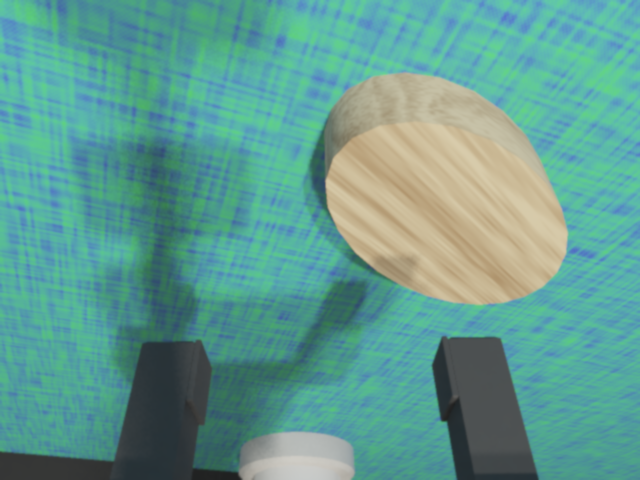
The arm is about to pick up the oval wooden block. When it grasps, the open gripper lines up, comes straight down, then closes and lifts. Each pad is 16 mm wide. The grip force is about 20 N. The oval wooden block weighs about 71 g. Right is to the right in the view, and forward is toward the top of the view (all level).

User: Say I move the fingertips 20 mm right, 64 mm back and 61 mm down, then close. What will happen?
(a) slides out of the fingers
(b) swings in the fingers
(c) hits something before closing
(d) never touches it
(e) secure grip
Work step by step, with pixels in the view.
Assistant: Open fingertips: (299, 294) and (434, 292)
Their height above the table: 10 mm
Way in: clear.
Between the pads: nothing. They close 6 mm to the side of it.
Answer: d

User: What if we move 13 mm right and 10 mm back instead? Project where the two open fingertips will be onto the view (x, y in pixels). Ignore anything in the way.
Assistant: (261, 371) and (477, 368)
